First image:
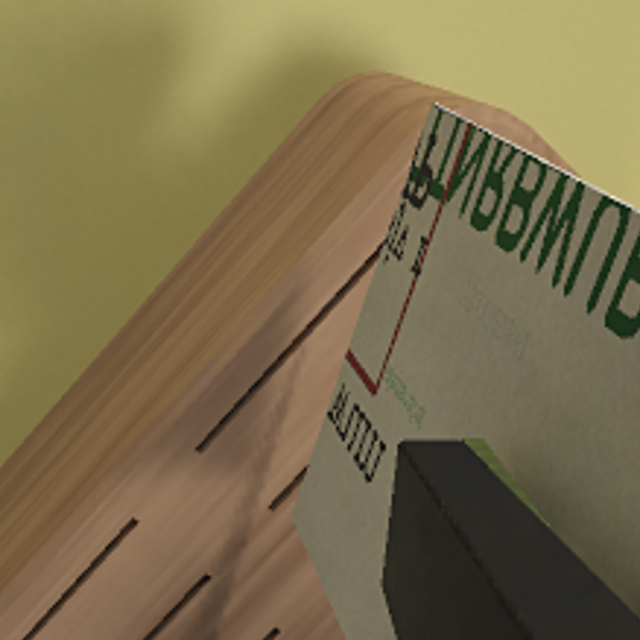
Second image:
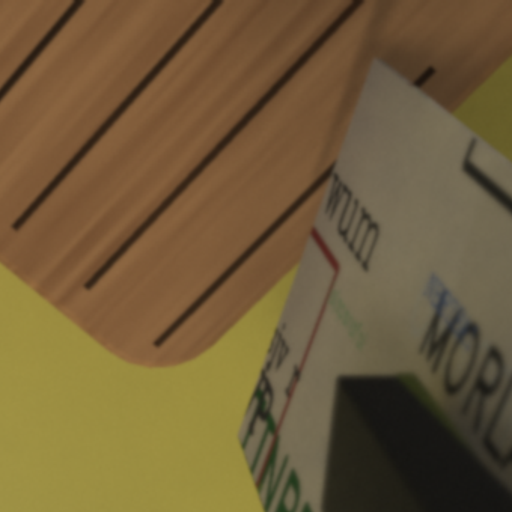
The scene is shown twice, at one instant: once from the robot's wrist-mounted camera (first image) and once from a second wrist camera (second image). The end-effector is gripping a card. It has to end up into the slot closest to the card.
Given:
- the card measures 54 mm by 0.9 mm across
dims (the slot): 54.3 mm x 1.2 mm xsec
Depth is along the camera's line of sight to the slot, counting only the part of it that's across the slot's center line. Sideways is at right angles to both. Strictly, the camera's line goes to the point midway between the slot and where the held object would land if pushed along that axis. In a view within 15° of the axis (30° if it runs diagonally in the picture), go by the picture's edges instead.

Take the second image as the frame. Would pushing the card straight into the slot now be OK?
Not yet. Tilt the card's tail end 3° to the left, pivoting on its tip. Twist it 26° clockwise, as seen from its tail end. Shift the card 1.4 mm nearer to the camera. Then guide it straight in.
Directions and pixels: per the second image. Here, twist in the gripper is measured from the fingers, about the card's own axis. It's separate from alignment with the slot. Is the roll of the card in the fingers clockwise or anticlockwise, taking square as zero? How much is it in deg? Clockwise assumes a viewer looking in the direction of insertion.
Clockwise, 13°
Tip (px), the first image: [360, 321]
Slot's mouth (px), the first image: [333, 302]
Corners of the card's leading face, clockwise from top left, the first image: [427, 114], [434, 116], [300, 507], [294, 505]
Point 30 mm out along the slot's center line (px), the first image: [401, 366]
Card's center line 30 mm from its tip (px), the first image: [423, 400]
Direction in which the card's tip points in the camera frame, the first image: [-0.01, -0.40, 0.92]
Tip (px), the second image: [304, 259]
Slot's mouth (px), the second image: [286, 214]
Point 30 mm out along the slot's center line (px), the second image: [318, 293]
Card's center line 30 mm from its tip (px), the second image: [356, 345]
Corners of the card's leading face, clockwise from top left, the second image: [369, 68], [376, 69], [246, 427], [240, 426]
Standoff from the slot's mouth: 14.6 mm
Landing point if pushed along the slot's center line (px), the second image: [289, 223]
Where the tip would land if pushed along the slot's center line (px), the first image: [330, 293]
